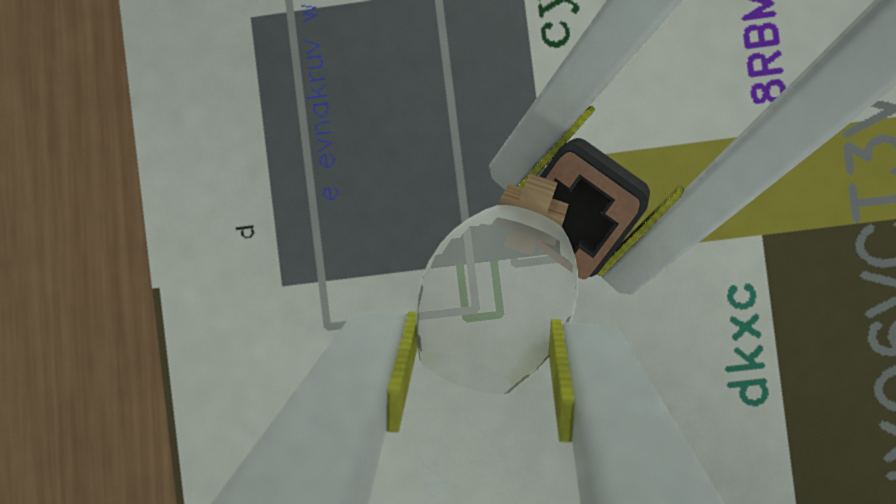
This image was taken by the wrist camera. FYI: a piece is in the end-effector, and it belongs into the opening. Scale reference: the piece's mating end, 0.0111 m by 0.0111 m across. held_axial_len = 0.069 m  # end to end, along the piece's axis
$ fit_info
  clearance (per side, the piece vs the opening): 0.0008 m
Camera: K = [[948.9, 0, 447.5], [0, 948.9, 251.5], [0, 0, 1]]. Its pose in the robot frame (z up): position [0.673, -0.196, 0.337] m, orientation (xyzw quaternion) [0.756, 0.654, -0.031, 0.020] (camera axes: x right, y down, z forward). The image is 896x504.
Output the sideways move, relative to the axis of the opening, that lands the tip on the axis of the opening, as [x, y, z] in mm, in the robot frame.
[3.5, 6.4, 0.6]
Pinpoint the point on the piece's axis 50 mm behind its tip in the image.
(491, 309)
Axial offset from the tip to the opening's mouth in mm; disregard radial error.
Unclear when looking along the axis: about 0 to 10 mm. A side view would settle it.
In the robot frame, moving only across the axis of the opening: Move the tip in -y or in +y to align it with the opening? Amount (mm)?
+y, 6.4 mm
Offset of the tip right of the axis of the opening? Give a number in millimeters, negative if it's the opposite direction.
-6.9
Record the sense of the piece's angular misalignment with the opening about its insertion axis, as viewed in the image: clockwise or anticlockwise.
anticlockwise
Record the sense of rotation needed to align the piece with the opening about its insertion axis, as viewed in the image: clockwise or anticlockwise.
clockwise
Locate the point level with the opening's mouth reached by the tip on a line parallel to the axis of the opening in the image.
(535, 204)
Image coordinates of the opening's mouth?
(574, 218)
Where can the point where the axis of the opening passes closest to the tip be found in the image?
(573, 220)
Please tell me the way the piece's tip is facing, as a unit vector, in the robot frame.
[-0.30, 0.17, -0.94]
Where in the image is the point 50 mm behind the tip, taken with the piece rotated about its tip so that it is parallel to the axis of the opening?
(478, 261)
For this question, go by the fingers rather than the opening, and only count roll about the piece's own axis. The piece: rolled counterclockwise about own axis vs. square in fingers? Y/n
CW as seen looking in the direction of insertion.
no
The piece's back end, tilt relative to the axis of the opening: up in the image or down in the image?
down
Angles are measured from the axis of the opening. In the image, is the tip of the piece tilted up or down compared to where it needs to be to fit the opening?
up
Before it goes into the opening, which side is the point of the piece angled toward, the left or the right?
It's angled toward the left.
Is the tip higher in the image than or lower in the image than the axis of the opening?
higher
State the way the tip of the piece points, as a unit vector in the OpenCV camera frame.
[0.19, -0.31, 0.93]
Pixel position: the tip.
(534, 206)
